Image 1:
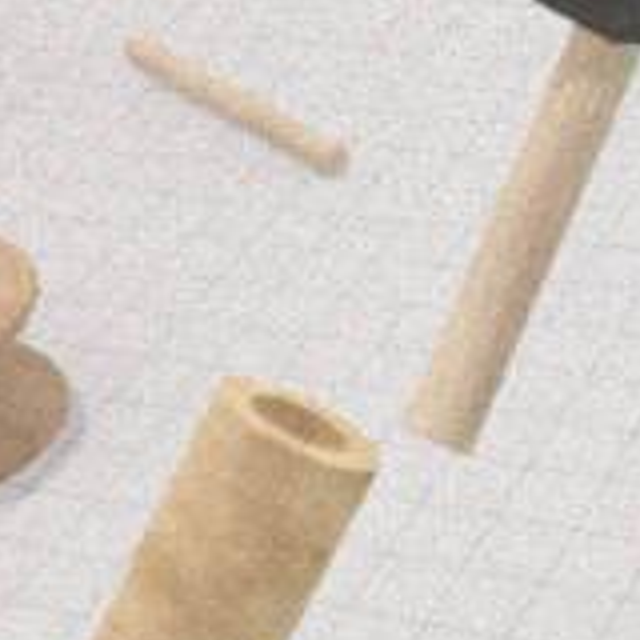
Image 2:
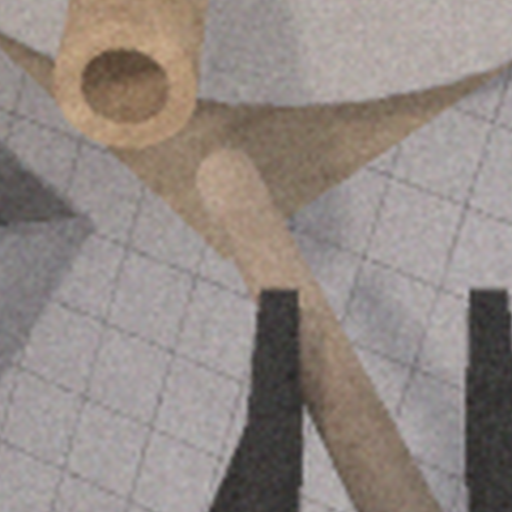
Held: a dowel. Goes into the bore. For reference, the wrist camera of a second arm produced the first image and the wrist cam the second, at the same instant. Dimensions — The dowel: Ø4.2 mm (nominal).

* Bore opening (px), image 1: [301, 422]
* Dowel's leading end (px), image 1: [435, 441]
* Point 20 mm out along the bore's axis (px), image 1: [471, 88]
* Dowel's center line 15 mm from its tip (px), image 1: [540, 197]
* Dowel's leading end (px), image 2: [225, 176]
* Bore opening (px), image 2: [125, 86]
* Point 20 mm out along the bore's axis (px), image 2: [95, 262]
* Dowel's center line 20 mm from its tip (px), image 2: [303, 326]
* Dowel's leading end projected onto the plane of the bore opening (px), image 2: [225, 169]
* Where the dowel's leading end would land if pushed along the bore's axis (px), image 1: [428, 453]
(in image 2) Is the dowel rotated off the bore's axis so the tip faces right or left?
Left
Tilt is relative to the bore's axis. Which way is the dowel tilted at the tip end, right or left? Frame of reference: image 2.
Left
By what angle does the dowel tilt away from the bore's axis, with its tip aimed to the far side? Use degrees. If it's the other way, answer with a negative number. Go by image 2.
8.1
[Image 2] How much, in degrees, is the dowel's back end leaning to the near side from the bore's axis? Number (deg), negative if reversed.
8.1
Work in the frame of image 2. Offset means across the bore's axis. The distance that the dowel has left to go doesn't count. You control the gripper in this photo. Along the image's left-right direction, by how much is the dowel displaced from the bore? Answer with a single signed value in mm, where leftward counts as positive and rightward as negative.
-7.6 mm
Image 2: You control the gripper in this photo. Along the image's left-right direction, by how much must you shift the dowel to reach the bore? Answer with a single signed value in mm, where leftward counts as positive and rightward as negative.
+7.6 mm
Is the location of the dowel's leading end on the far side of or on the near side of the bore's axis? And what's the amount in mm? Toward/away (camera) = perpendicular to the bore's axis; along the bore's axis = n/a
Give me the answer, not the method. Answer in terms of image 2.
5.5 mm to the far side
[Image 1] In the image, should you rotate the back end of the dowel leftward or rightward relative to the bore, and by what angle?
Rightward, 4.1°
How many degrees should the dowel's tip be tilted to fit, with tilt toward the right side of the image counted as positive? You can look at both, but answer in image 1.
-4.1°
